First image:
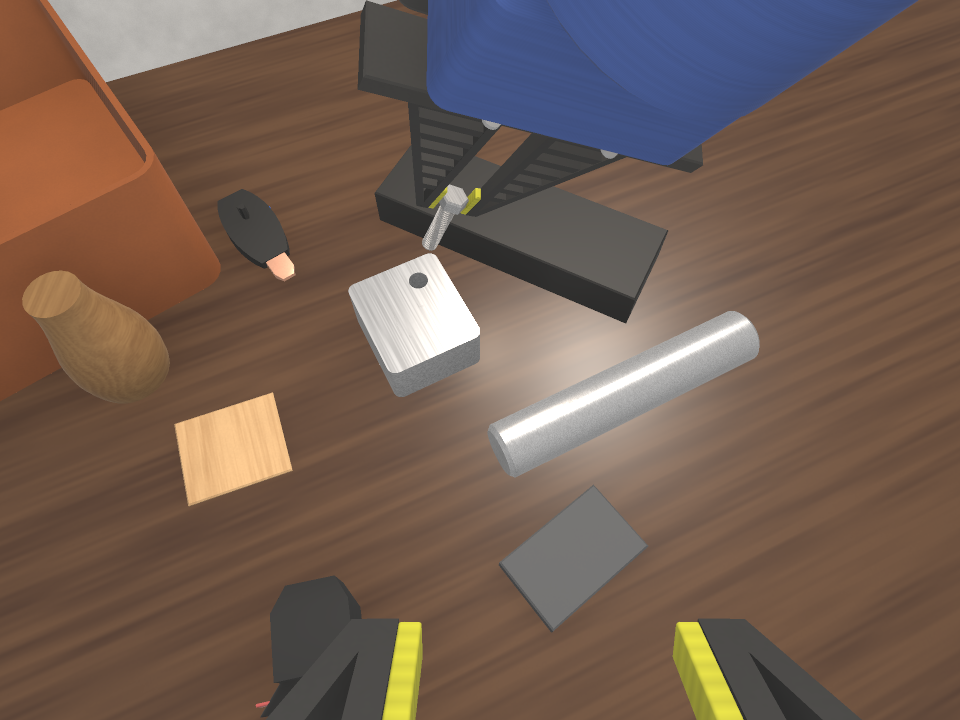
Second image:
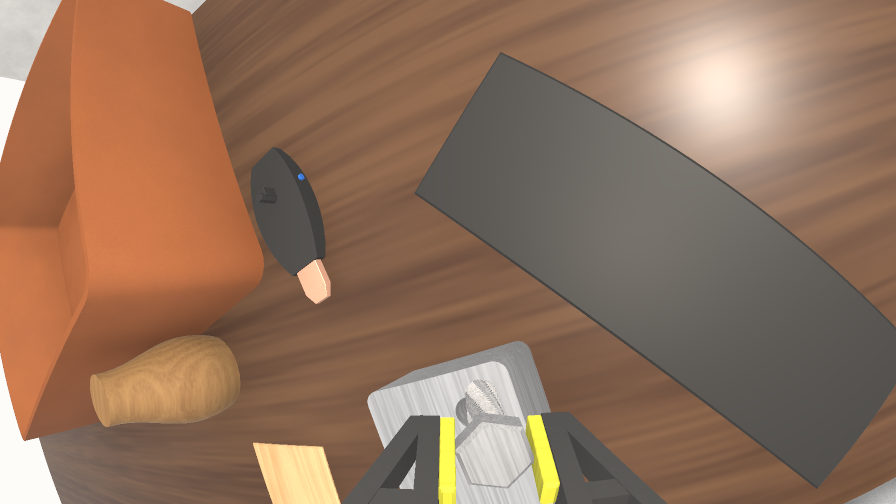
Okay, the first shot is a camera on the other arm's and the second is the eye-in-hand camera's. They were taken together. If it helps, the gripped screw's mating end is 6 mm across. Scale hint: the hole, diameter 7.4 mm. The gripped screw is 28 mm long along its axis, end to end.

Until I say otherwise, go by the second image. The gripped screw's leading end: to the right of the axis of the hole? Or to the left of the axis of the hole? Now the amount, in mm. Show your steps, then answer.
Tip at (480, 393), hole at (471, 412)
Gap along the axis ≈ 10.4 mm
Pushed straight in, it lands at (496, 378)
Its miss has a component of 24.8 px to the right
Scale that way ≈ 4.45 px/mm
Offset = 24.8 / 4.45 = 5.6 mm
So: 5.6 mm right

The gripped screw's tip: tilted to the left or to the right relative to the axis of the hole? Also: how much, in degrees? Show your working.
Tip at (480, 393)
20 mm back along its center line: (490, 435)
If it were straight, that would be at (436, 433)
The difference has a component of 50.7 px to the right
At about 6.46 px/mm, that's 50.7 / 6.46 = 7.8 mm
Its tail end leans asin(7.8 / 20) = 23° that way, so its tip points to the left
So: 23° left

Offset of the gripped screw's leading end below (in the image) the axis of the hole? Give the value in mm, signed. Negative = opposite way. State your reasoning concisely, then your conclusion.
Tip at (480, 393), hole at (471, 412)
Gap along the axis ≈ 10.4 mm
Pushed straight in, it lands at (496, 378)
Its miss has a component of 37.4 px toward the top of the picture
Scale that way ≈ 4.32 px/mm
Offset = 37.4 / 4.32 = 8.7 mm
So: -8.7

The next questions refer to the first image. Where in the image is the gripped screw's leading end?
(429, 244)

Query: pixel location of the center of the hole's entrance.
(418, 280)

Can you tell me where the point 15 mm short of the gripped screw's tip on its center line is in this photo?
(442, 218)

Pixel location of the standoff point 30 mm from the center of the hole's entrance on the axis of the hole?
(411, 231)

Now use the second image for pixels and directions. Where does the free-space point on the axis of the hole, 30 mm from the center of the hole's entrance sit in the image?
(406, 474)

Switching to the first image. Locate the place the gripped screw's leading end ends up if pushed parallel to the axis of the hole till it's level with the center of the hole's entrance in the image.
(430, 260)

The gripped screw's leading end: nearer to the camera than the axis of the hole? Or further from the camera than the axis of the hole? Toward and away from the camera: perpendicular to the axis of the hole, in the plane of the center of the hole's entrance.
Further
